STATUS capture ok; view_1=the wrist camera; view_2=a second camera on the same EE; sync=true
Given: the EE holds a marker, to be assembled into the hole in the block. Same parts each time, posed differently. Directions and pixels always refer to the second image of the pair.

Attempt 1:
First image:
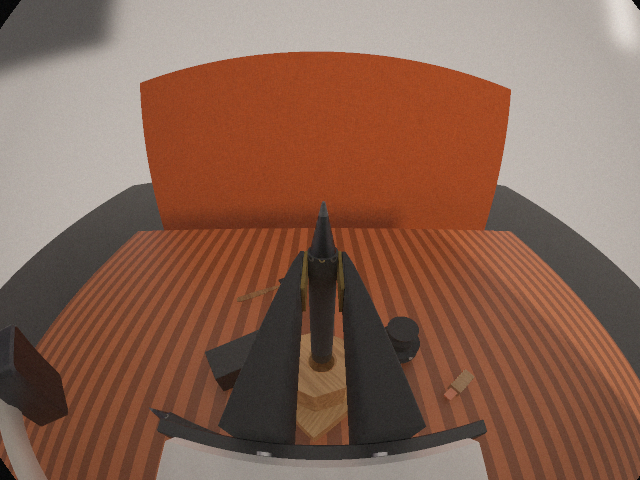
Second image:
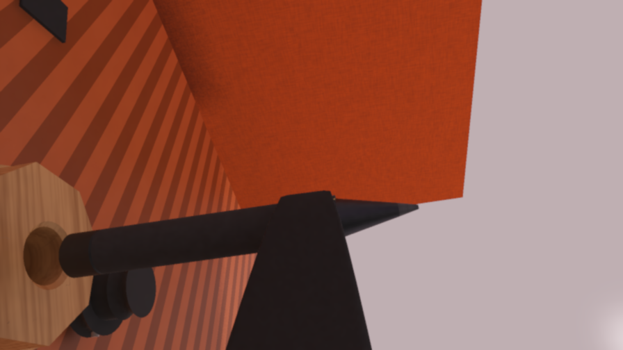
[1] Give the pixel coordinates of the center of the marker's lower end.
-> (72, 255)

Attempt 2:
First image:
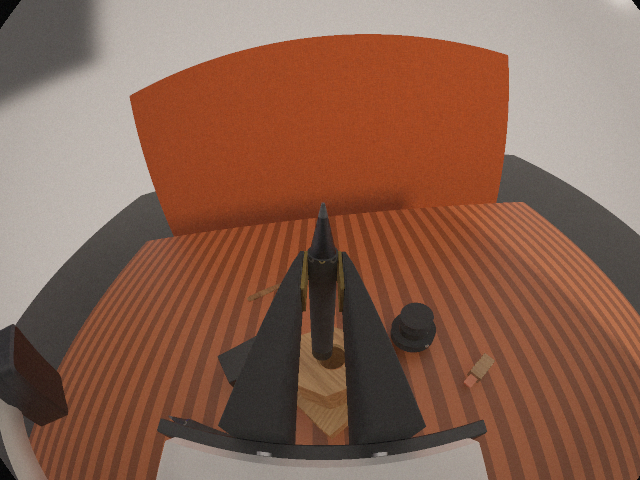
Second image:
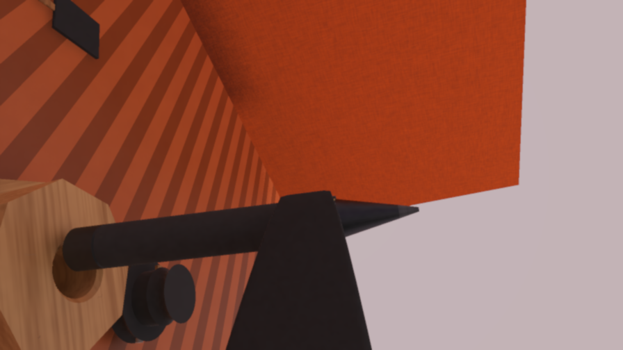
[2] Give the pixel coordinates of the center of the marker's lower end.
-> (76, 249)

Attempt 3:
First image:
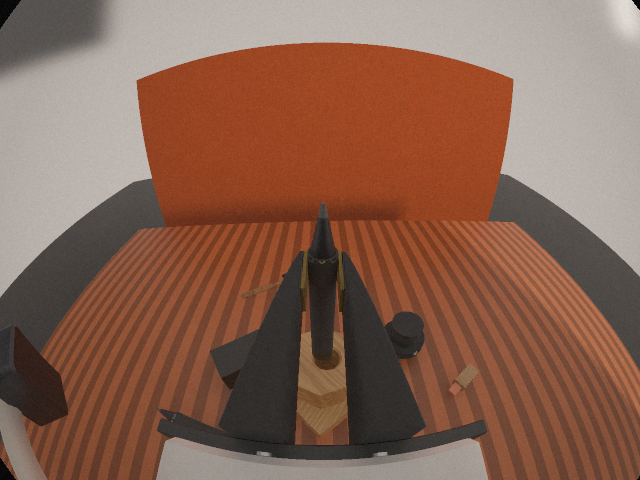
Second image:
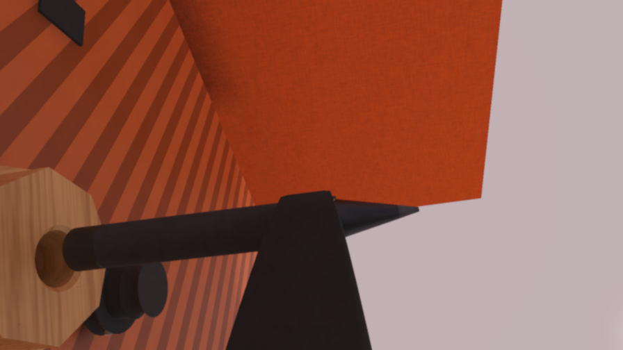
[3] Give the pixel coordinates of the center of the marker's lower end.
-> (76, 249)

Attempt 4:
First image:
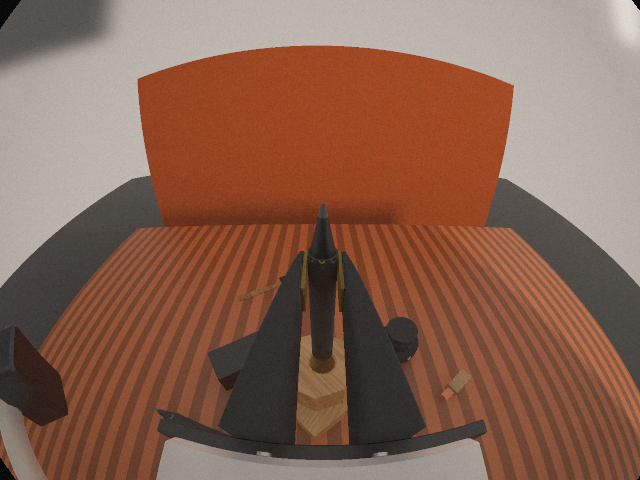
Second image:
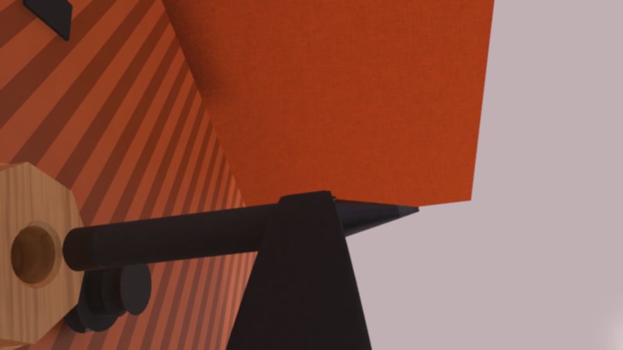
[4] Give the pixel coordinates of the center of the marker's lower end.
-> (76, 249)

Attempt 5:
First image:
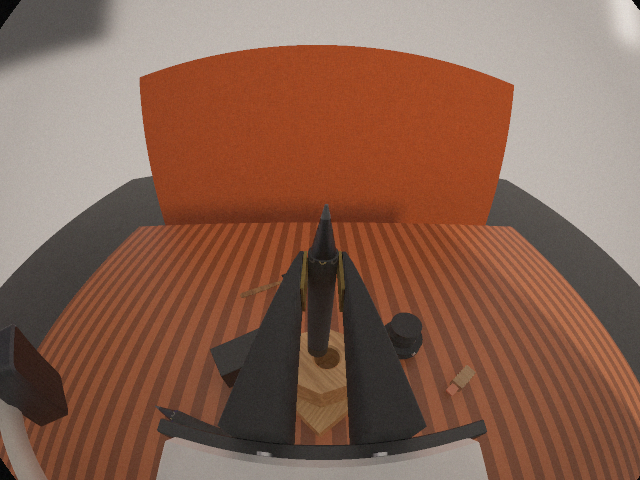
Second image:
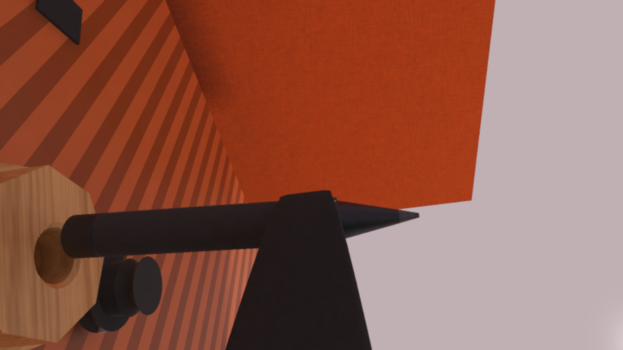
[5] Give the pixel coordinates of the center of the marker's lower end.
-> (74, 236)

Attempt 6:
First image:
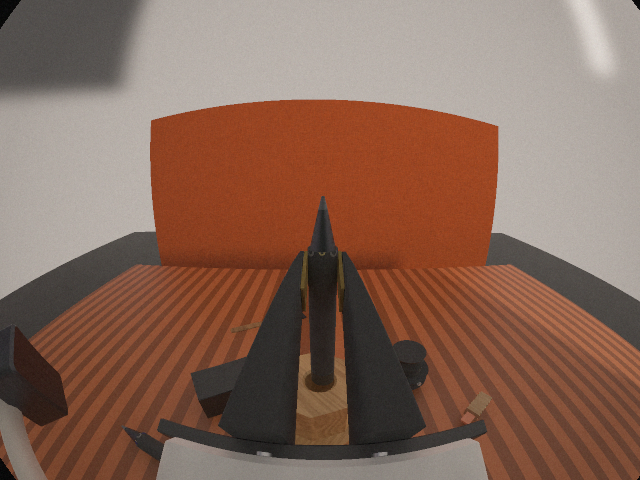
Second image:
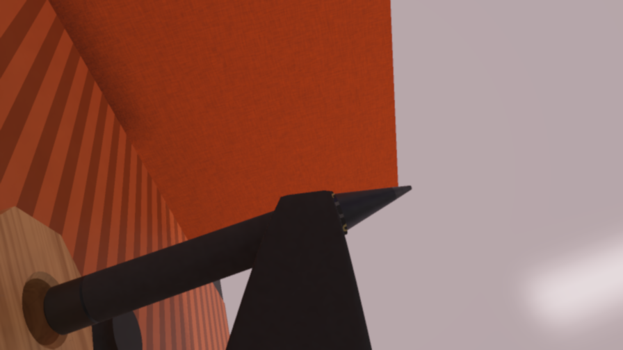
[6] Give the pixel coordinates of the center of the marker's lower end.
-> (56, 311)
